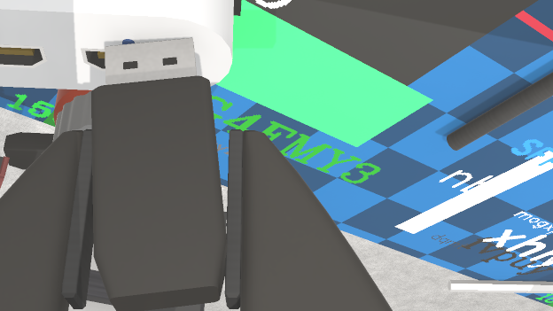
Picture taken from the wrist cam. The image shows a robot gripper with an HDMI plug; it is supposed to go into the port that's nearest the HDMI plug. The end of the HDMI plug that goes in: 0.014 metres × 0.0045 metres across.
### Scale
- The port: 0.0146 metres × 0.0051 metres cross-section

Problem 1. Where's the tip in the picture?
[150, 49]
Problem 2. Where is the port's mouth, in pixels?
[131, 61]
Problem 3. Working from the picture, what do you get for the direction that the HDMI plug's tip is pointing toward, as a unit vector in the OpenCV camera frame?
[-0.12, -0.88, 0.46]
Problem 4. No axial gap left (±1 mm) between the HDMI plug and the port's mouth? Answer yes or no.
Yes
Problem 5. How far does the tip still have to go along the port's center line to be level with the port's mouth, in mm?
1.0 mm
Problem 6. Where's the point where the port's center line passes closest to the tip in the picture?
[130, 66]
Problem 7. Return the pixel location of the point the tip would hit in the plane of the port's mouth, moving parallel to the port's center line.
[151, 44]
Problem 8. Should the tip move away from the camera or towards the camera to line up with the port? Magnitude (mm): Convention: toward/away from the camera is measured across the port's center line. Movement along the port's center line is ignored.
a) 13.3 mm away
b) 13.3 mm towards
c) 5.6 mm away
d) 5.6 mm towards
c
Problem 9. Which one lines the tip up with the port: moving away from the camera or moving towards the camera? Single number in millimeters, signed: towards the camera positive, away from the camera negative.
-5.6
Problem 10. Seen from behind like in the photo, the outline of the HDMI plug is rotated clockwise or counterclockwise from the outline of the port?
counterclockwise
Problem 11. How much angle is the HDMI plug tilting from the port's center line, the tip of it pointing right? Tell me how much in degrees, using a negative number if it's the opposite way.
-7
